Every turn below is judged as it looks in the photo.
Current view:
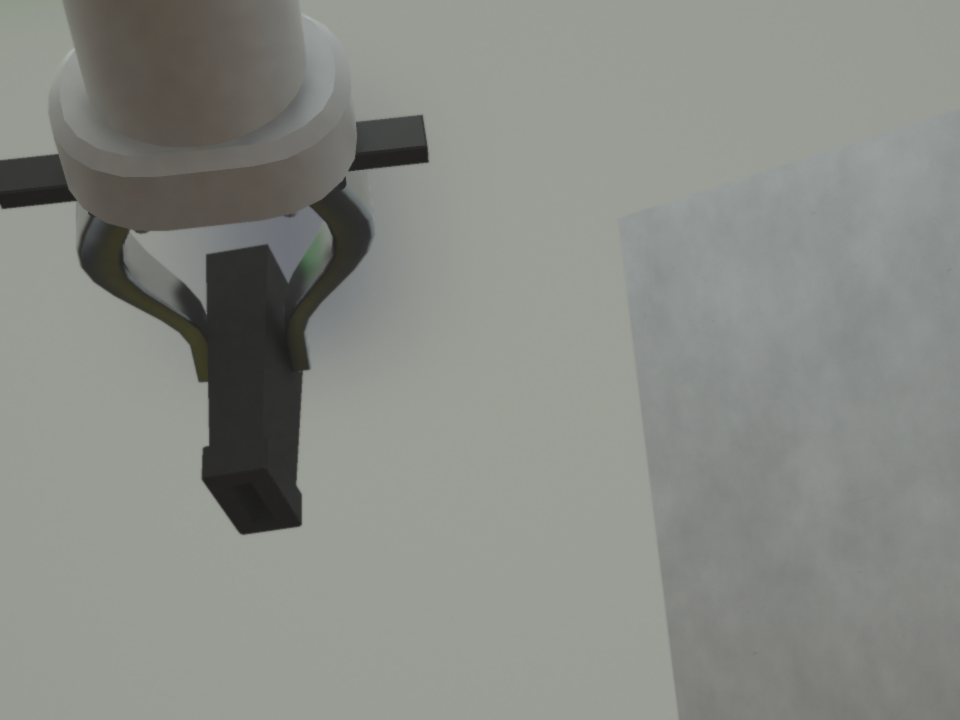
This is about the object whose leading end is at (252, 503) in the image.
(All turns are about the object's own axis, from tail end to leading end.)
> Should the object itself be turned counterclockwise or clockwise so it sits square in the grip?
Clockwise
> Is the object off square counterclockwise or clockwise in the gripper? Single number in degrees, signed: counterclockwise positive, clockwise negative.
+11.2
